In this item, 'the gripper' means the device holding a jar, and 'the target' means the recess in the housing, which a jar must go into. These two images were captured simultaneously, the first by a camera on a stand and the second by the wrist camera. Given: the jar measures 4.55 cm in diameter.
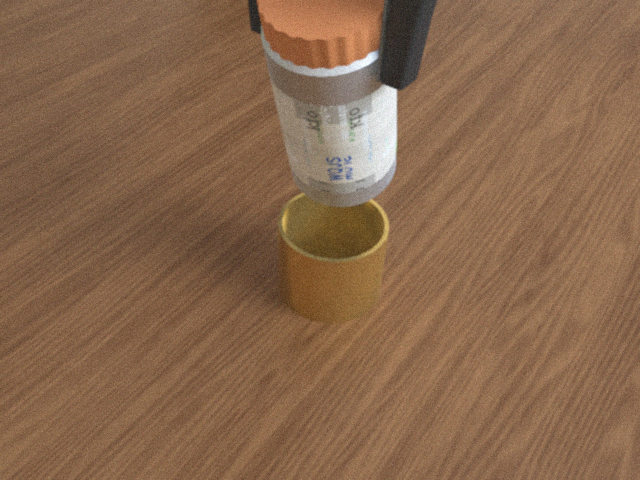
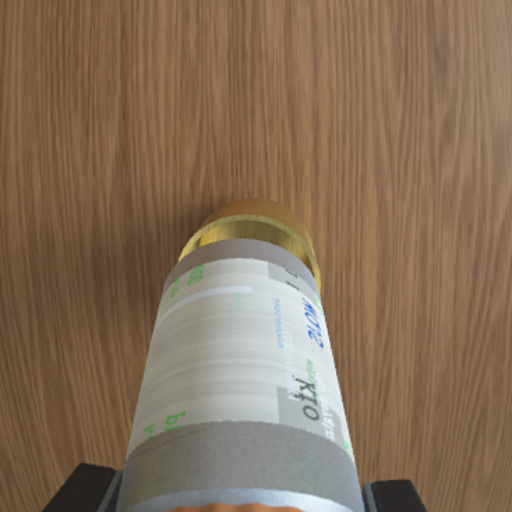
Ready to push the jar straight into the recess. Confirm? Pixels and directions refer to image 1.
No. Tilt the jar's tail end 6° right and 17° to the far side, pivoting on its leading end. Shift the jar 3 mm left and 4 mm to the near side. Then guide it straight in.
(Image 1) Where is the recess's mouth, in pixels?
(333, 222)
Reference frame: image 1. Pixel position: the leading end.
(343, 165)
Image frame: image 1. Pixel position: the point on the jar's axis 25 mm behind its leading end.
(339, 128)
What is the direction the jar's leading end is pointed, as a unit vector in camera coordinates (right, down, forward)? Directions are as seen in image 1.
[0.10, 0.50, 0.86]
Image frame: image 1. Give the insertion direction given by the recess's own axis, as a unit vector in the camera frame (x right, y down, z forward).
[-0.04, 0.72, 0.69]
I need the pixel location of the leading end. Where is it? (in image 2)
(240, 301)
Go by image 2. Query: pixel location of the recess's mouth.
(247, 285)
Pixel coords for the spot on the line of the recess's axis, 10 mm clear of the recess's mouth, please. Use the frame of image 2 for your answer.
(245, 294)
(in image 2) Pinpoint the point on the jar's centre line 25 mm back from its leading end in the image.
(240, 359)
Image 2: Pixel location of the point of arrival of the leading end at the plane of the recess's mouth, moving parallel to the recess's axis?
(247, 272)
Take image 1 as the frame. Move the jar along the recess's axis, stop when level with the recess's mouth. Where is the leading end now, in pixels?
(339, 217)
